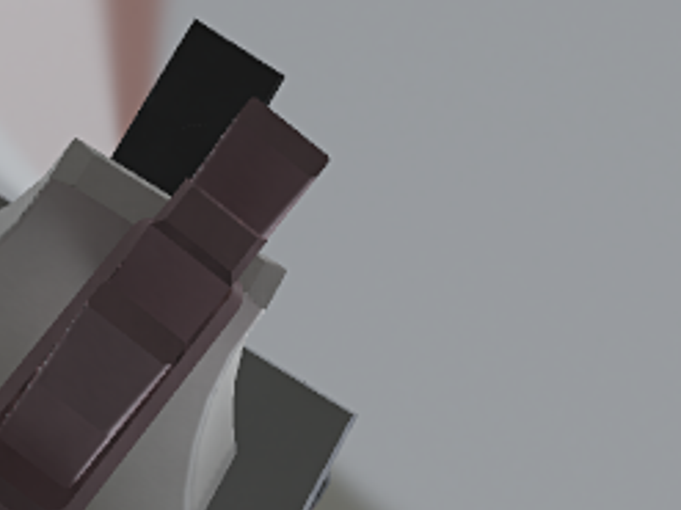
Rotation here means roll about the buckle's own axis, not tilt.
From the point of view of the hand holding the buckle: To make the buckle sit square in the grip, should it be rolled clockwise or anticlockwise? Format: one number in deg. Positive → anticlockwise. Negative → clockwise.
-7

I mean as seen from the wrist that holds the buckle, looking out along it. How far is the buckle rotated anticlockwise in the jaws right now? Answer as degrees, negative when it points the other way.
7

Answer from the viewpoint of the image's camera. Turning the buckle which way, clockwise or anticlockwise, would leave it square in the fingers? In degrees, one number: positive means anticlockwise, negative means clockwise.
7
